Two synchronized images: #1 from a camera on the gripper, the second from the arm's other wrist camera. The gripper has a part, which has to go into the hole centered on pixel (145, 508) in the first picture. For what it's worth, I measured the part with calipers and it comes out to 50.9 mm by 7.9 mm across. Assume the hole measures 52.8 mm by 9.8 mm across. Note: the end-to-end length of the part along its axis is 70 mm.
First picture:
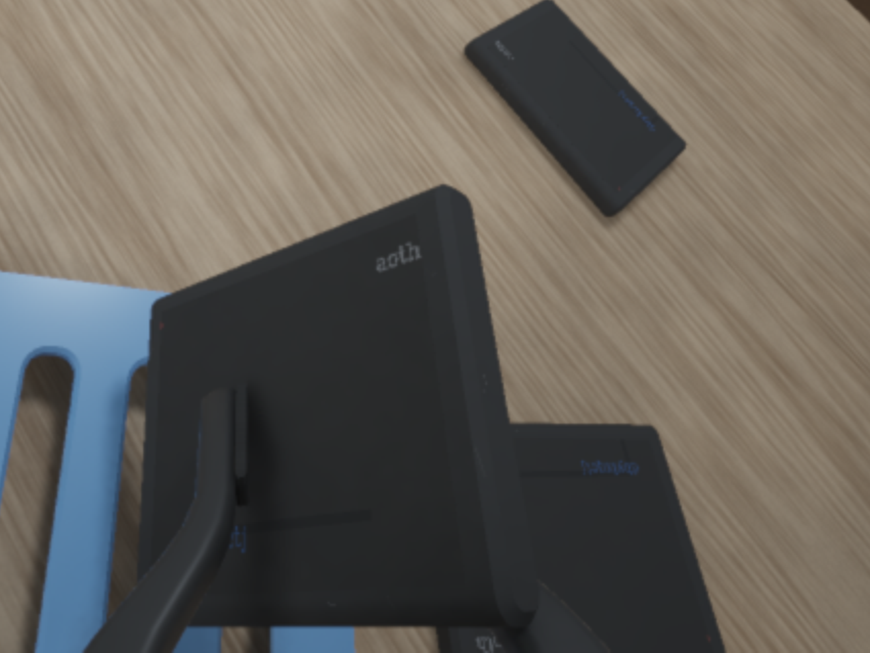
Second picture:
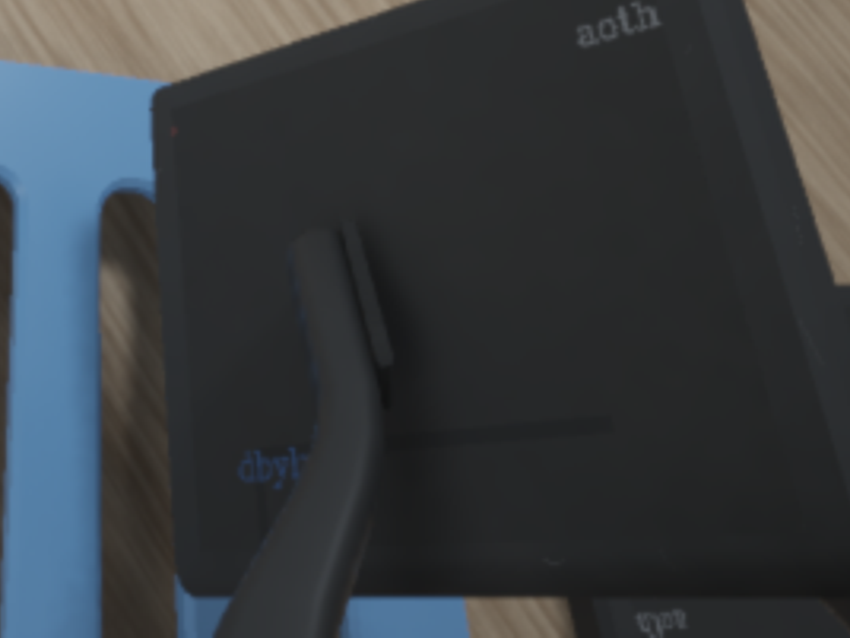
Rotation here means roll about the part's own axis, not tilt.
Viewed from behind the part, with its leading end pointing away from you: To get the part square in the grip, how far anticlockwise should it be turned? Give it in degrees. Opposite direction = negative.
0.8
